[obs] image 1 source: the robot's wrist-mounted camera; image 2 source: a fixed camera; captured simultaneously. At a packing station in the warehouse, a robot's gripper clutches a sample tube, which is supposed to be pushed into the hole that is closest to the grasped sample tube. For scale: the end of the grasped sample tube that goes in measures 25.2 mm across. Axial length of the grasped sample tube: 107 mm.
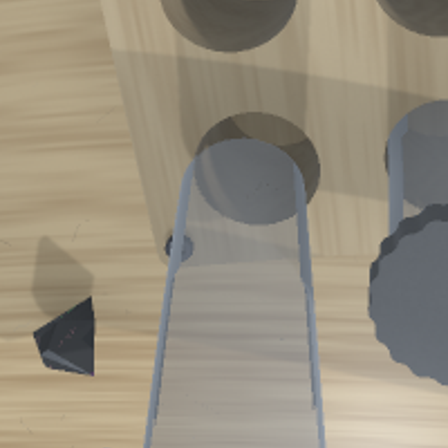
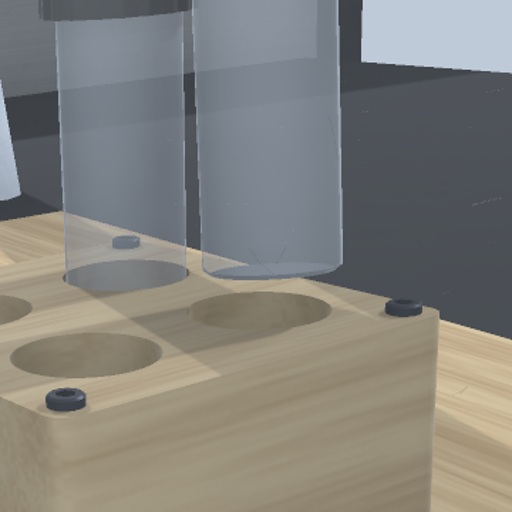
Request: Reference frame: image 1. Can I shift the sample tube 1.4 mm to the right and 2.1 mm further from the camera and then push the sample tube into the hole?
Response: Not yet. That move goes the wrong way. Swing the sample tube's back end 7° to the left, pivoting on its tip. Move the sample tube 1.4 mm to the right and 2.1 mm nearer to the camera. Then slide it straight in.
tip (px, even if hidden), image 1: [242, 191]
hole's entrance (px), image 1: [256, 170]
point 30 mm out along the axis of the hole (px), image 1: [237, 233]
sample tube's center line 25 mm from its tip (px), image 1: [240, 252]
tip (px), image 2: [272, 271]
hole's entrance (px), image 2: [258, 309]
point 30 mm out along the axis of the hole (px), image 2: [258, 149]
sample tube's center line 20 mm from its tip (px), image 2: [268, 161]
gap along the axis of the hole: 7.6 mm
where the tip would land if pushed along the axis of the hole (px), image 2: [271, 310]
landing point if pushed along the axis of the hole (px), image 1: [247, 176]
